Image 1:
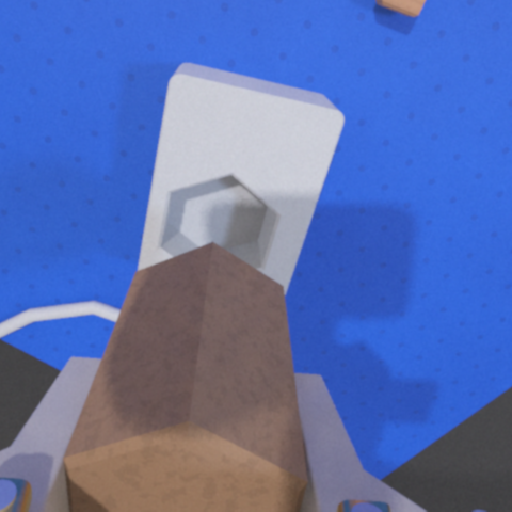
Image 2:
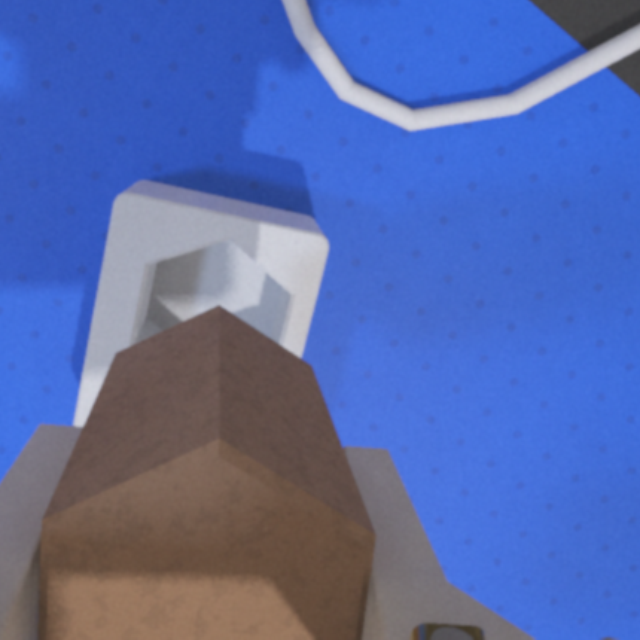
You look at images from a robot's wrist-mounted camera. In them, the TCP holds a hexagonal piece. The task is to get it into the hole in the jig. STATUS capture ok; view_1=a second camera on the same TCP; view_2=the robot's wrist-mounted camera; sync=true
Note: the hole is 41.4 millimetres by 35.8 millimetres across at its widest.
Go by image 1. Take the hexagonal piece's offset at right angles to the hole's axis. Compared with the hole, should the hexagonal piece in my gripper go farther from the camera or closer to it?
It should go farther from the camera.

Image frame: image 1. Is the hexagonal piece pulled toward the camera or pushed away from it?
pulled

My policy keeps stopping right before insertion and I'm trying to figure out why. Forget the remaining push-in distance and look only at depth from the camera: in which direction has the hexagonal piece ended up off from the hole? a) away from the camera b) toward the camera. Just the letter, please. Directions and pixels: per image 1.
b

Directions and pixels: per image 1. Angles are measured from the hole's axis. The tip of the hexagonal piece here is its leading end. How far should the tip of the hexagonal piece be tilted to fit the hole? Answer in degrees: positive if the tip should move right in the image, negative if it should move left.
-2°

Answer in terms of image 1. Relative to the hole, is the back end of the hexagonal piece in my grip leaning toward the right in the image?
No

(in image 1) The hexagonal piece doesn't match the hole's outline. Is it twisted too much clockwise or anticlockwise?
anticlockwise

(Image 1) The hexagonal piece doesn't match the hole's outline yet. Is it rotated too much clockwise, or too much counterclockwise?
It's rotated too much counterclockwise.

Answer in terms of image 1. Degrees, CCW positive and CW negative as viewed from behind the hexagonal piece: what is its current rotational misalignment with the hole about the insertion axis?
8°

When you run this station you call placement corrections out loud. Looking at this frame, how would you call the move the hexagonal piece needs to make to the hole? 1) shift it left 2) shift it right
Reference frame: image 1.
2
